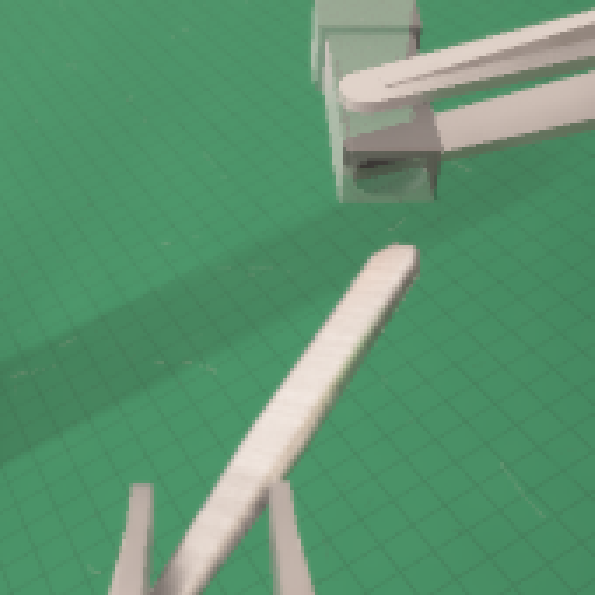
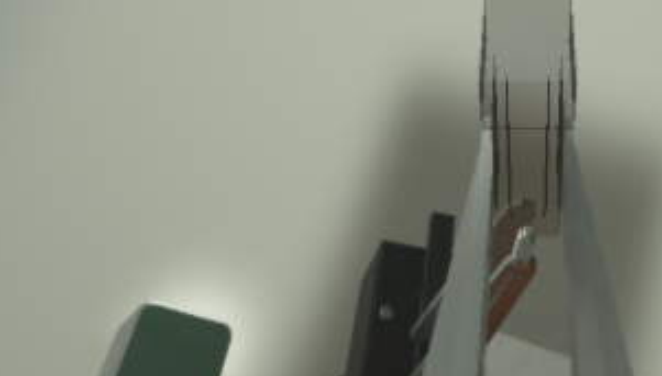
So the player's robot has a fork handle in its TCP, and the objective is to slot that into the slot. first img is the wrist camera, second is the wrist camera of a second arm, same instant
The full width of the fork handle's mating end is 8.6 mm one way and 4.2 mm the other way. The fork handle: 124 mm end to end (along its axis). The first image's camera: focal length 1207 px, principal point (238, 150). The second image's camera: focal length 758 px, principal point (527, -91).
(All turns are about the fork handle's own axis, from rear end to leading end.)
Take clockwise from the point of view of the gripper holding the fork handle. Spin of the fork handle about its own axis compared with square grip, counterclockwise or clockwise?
Counterclockwise
